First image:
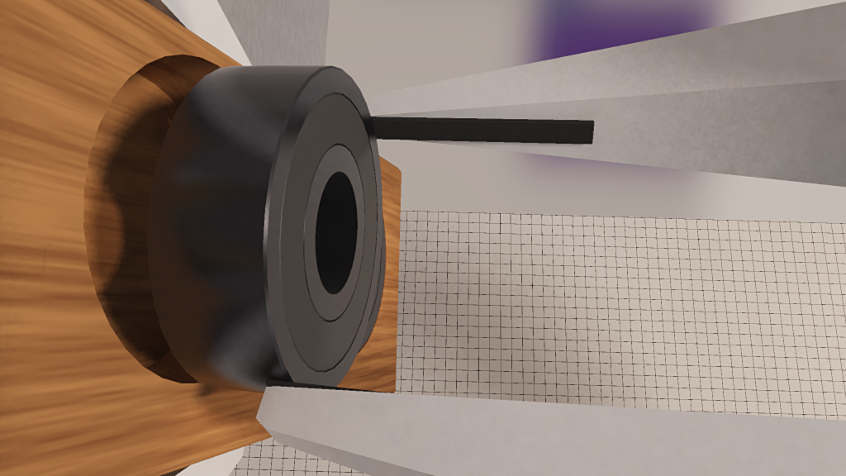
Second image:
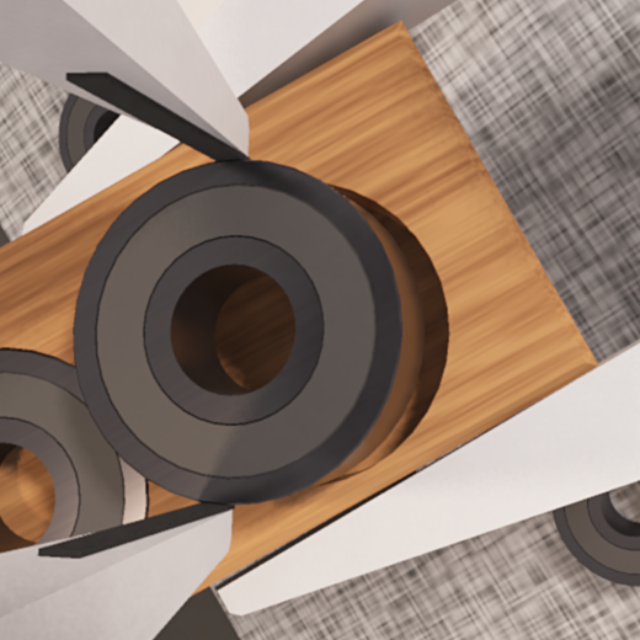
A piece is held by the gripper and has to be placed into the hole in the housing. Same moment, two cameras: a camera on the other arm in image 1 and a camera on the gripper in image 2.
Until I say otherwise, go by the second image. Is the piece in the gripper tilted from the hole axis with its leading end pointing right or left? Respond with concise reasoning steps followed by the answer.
Leading end at [271, 334]
10 mm back along its center line: [245, 331]
If it were straight, that would be at [252, 331]
The difference has a component of 7.4 px left
At about 7.22 px/mm, that's 7.4 / 7.22 = 1.0 mm
Its back end leans asin(1.0 / 10) = 6° that way, so its leading end points right
Final answer: right
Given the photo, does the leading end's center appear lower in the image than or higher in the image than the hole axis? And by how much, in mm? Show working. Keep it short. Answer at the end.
Leading end at [271, 334], hole at [296, 332]
Gap along the axis ≈ 4.4 mm
Pushed straight in, it lands at [278, 336]
Its miss has a component of 3.4 px down in the image
Scale that way ≈ 6.61 px/mm
Offset = 3.4 / 6.61 = 0.5 mm
Final answer: 0.5 mm lower
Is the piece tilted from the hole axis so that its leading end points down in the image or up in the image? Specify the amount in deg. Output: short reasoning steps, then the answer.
Leading end at [271, 334]
10 mm back along its center line: [245, 331]
If it were straight, that would be at [252, 331]
The difference has a component of 0.4 px up in the image
At about 7.31 px/mm, that's 0.4 / 7.31 = 0.1 mm
Its back end leans asin(0.1 / 10) = 1° that way, so its leading end points down in the image
Final answer: 1° down
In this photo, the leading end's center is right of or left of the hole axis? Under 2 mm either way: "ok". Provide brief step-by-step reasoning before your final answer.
Leading end at [271, 334], hole at [296, 332]
Gap along the axis ≈ 4.4 mm
Pushed straight in, it lands at [278, 336]
Its miss has a component of 17.7 px left
Scale that way ≈ 6.54 px/mm
Offset = 17.7 / 6.54 = 2.7 mm
Final answer: left
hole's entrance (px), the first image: [208, 219]
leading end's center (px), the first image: [245, 227]
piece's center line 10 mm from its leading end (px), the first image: [308, 231]
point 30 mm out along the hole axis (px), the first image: [405, 215]
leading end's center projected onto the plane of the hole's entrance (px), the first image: [218, 228]
